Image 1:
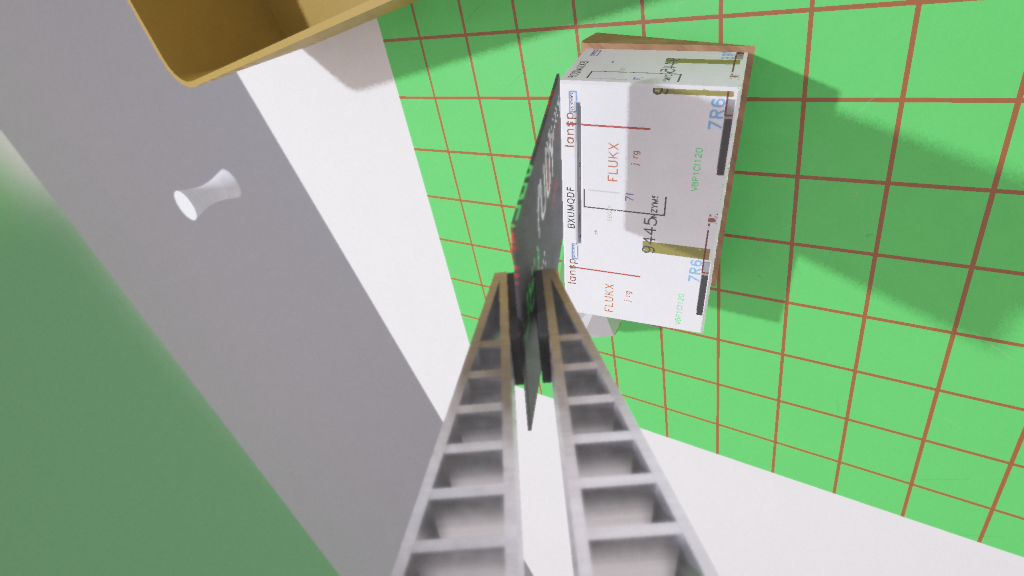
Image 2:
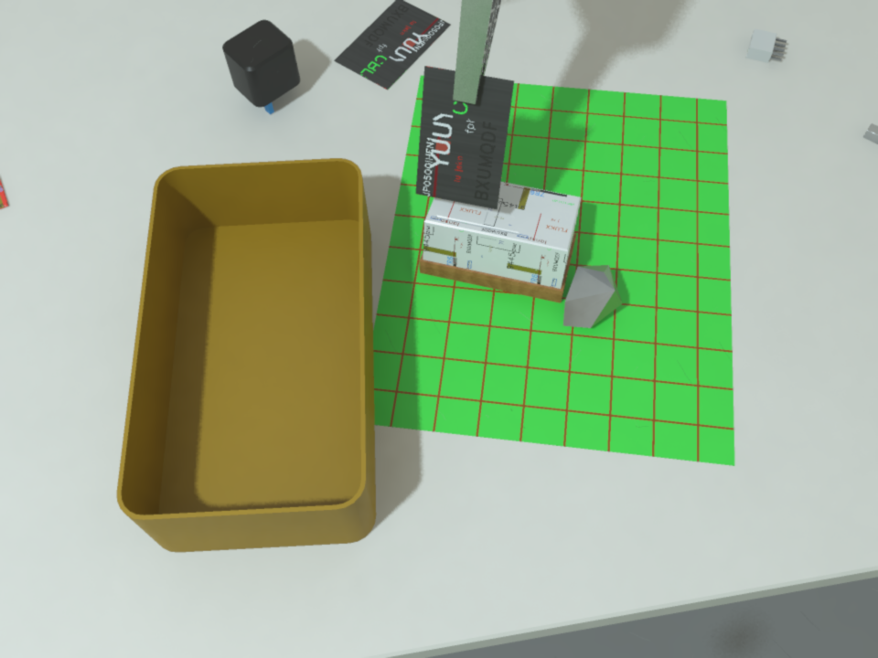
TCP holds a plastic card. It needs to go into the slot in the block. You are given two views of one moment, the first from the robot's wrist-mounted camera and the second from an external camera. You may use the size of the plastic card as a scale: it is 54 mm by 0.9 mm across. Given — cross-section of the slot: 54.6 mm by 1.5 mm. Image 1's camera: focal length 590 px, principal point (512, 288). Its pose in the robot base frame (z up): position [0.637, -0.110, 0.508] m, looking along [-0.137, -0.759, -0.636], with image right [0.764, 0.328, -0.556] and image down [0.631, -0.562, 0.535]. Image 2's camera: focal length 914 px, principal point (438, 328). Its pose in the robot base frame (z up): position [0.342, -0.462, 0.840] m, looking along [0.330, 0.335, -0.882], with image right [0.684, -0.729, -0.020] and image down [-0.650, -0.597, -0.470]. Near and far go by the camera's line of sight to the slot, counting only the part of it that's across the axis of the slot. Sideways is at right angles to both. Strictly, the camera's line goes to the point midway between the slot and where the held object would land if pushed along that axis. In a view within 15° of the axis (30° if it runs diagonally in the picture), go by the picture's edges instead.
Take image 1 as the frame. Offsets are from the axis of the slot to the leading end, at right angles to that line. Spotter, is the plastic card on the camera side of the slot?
Yes

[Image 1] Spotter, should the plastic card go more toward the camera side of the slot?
No

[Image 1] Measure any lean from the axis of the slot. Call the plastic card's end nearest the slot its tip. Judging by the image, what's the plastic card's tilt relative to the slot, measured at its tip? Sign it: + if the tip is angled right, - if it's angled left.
-9°

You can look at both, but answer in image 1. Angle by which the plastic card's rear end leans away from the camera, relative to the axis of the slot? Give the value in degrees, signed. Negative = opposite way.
-6

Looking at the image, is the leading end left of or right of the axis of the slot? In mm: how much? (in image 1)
Left, 8 mm

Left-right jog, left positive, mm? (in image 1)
-8 mm

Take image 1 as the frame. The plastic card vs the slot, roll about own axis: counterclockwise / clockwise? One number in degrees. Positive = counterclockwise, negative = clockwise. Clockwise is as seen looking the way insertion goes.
0
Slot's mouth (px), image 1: (578, 179)
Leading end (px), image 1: (560, 160)
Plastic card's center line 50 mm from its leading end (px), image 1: (542, 246)
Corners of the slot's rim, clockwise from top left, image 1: (575, 105), (580, 105), (581, 242), (577, 242)
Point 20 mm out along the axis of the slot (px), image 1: (562, 207)
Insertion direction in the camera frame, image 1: [0.34, -0.59, 0.73]
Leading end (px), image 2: (456, 201)
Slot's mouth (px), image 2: (477, 225)
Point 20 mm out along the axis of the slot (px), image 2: (479, 201)
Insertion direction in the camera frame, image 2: [-0.04, 0.66, 0.75]
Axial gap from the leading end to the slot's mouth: 17 mm
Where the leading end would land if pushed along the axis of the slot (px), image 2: (454, 221)
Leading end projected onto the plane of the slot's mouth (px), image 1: (574, 138)
